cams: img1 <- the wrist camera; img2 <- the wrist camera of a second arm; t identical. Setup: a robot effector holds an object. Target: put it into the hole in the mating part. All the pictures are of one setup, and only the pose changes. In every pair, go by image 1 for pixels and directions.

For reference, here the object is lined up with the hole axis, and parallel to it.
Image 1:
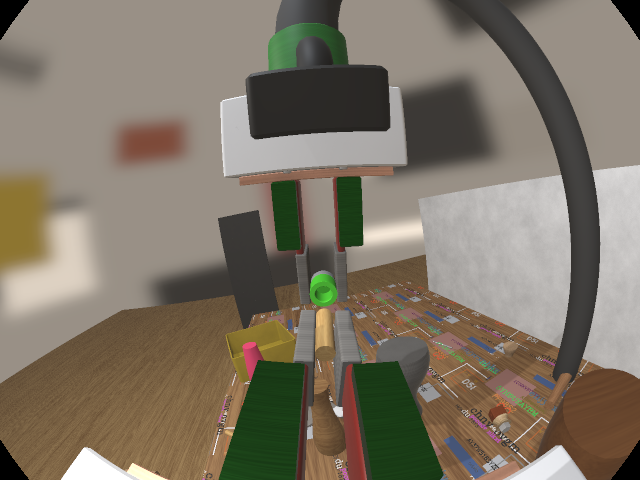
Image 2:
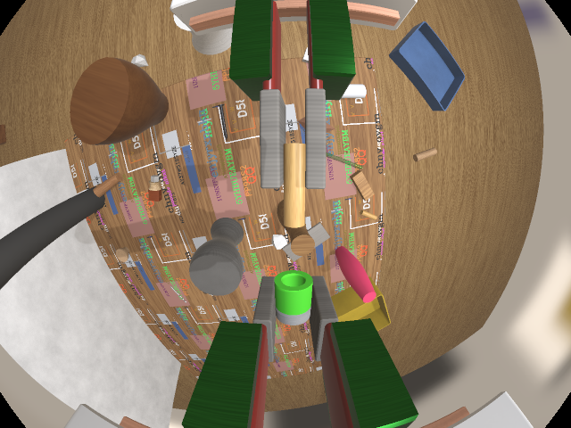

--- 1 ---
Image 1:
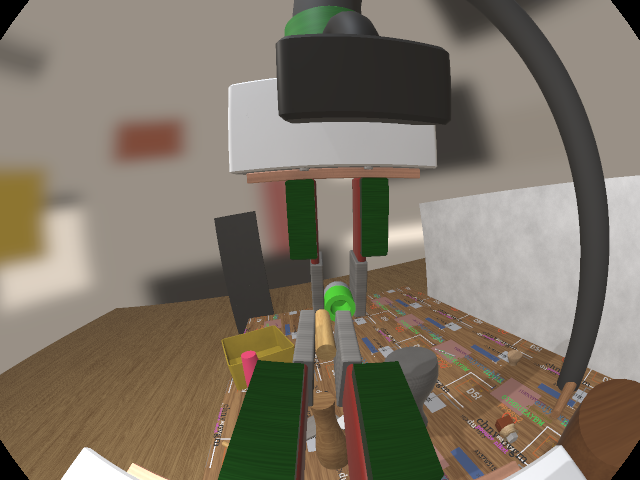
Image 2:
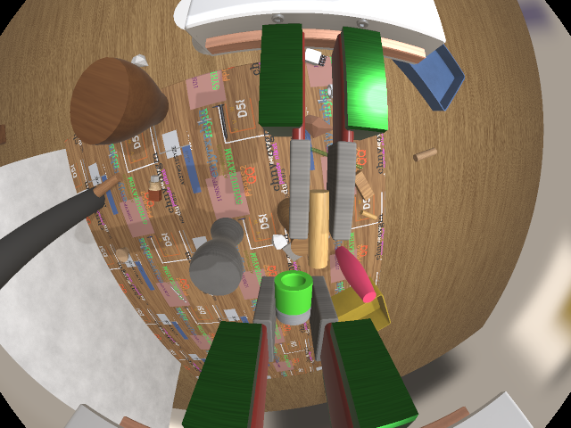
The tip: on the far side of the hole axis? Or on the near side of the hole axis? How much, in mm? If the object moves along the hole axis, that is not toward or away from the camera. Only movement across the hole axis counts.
1.6 mm to the near side

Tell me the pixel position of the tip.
(321, 316)

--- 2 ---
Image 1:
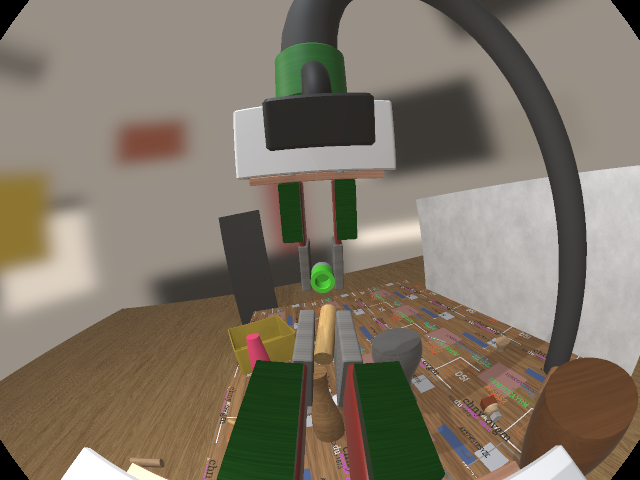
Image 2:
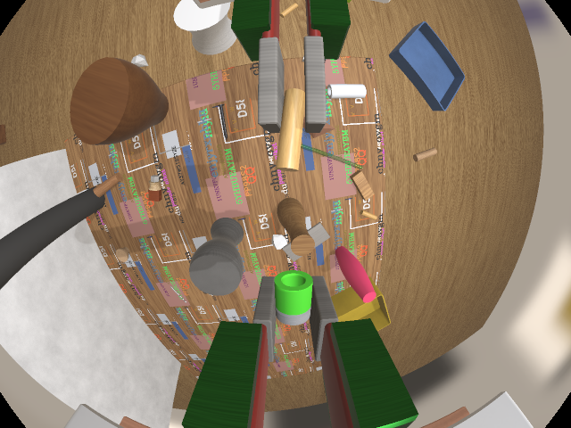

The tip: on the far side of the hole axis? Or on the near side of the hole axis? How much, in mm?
3.4 mm to the near side

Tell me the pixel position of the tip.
(328, 310)

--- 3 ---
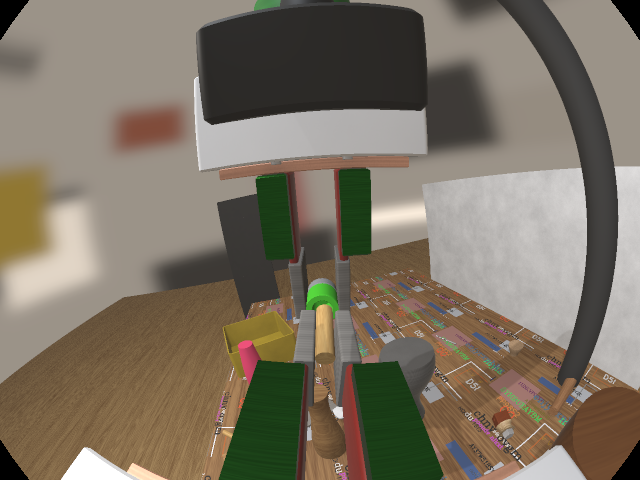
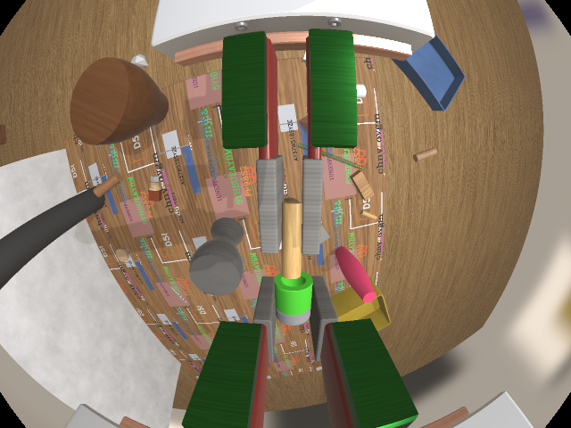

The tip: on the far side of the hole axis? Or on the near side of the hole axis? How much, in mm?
1.3 mm to the near side

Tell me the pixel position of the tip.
(324, 310)

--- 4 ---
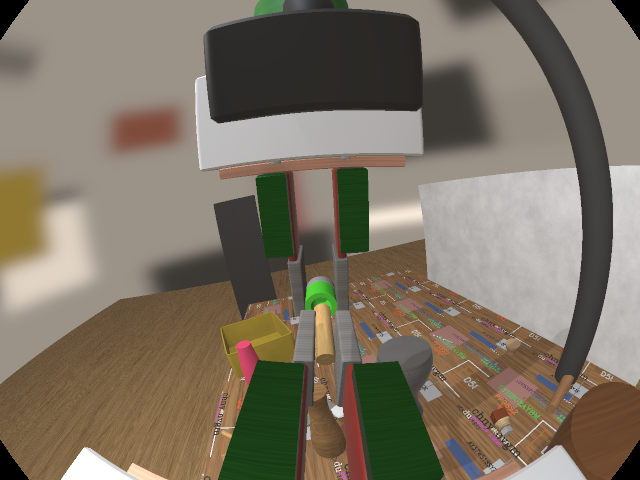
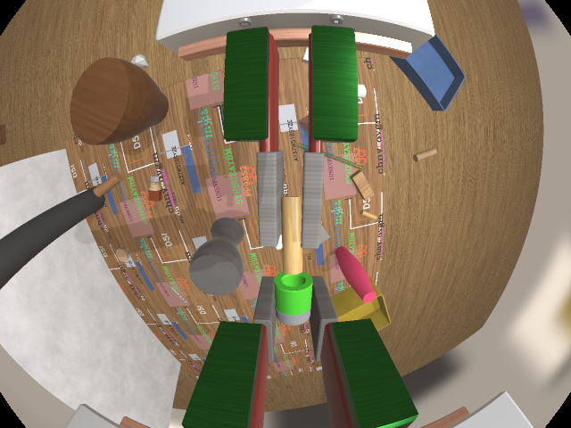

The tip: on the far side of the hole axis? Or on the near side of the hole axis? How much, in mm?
1.8 mm to the near side

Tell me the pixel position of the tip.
(322, 309)

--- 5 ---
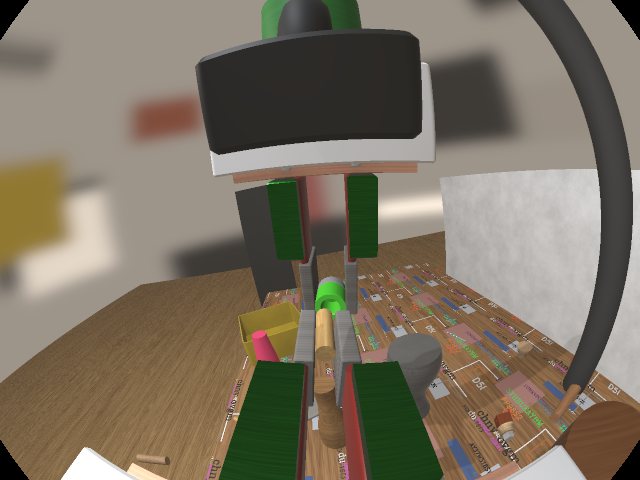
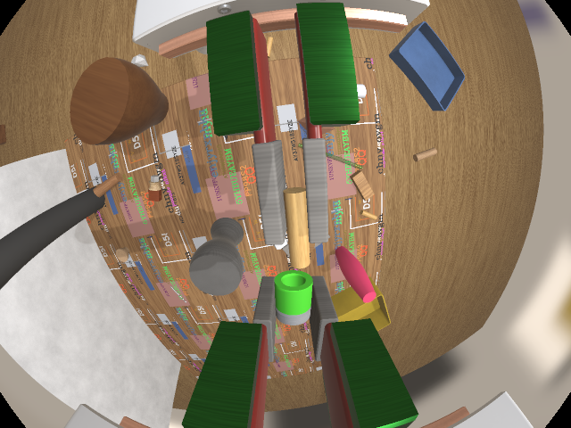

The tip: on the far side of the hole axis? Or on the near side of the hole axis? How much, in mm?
1.2 mm to the near side

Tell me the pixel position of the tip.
(324, 315)
